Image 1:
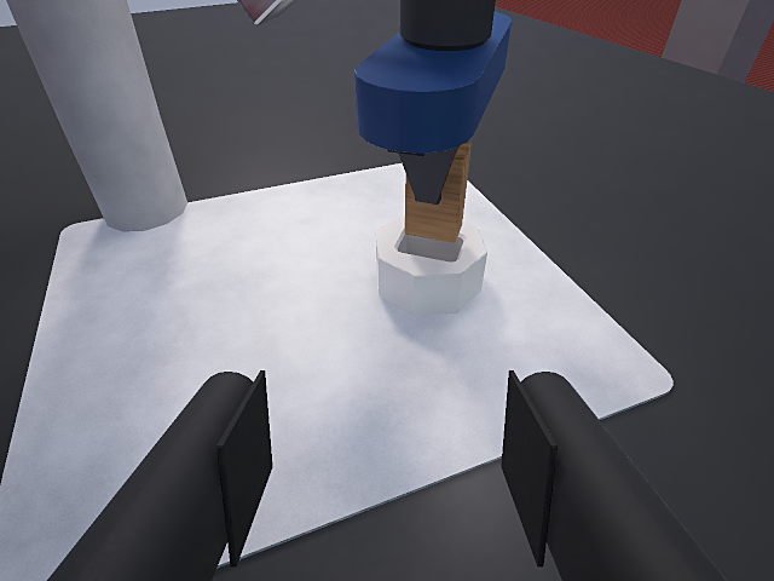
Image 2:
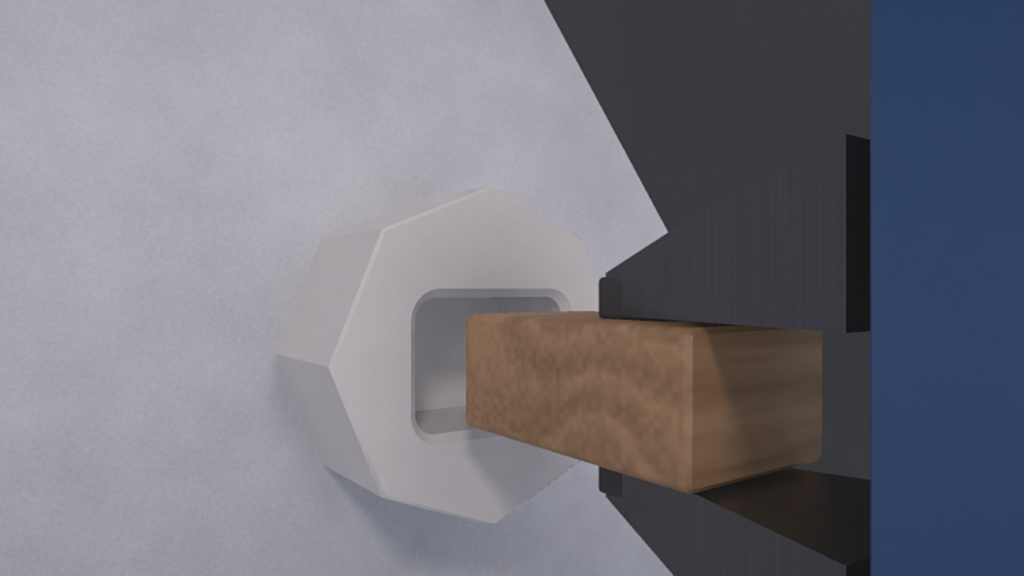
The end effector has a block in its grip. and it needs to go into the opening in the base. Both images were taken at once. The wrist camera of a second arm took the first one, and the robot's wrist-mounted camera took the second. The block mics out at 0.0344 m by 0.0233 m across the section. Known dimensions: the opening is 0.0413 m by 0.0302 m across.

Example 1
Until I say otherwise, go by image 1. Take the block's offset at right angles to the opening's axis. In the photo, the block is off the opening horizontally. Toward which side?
The right side
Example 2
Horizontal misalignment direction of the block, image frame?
right
